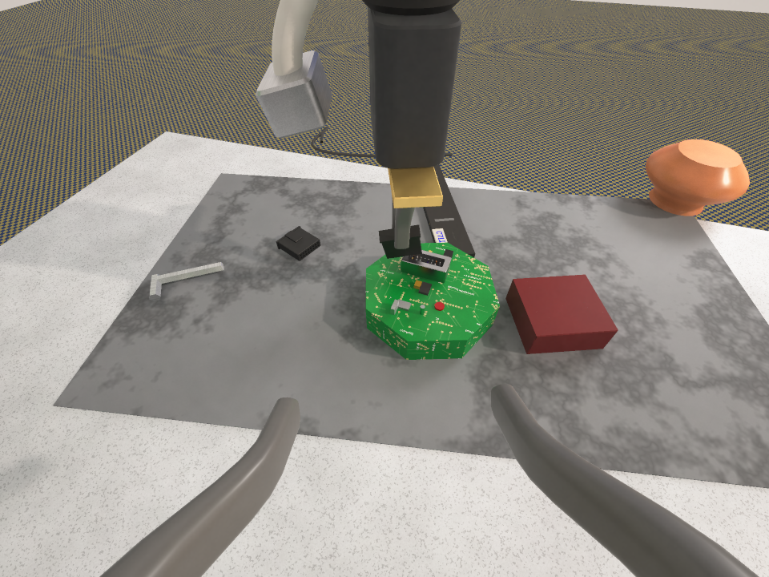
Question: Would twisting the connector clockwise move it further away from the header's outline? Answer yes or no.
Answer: No
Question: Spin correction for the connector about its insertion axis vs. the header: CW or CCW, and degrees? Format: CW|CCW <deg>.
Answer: CW 24
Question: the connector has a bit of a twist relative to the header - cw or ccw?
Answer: ccw
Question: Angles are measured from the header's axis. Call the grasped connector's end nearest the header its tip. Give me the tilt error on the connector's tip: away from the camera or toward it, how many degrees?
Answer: Away from the camera, 21°
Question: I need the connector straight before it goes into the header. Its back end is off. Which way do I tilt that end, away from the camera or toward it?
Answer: Away from the camera.
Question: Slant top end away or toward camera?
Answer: away
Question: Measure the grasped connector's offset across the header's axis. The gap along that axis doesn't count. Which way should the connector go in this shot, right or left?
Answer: It should go right.
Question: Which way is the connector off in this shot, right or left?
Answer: It's off to the left.
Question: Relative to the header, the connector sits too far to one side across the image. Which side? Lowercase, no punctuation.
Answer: left
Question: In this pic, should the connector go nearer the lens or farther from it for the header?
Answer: Nearer
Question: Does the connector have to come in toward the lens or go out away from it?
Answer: in
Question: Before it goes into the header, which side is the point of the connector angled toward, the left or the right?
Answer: It's angled toward the right.
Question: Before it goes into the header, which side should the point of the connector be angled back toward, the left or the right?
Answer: It should be angled back toward the left.
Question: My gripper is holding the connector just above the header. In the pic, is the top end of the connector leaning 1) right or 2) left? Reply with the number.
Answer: 2
